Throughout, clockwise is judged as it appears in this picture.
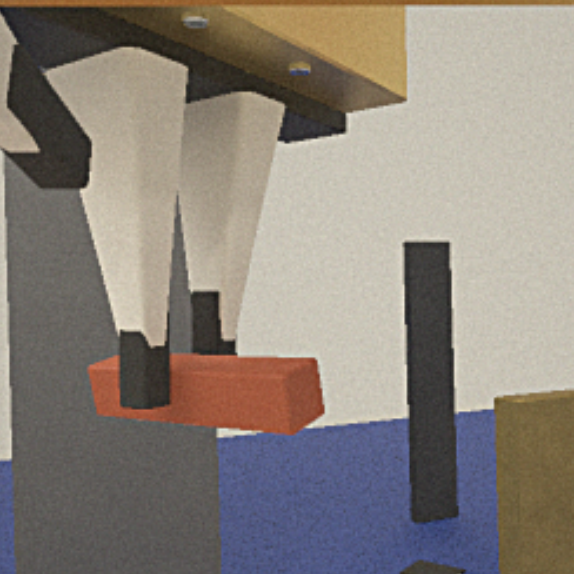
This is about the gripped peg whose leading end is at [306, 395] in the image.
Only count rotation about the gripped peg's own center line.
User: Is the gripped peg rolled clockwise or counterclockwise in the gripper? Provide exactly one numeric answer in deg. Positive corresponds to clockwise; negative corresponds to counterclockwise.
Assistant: -12
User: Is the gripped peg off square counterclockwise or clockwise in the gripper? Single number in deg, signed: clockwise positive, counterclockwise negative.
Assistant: -12
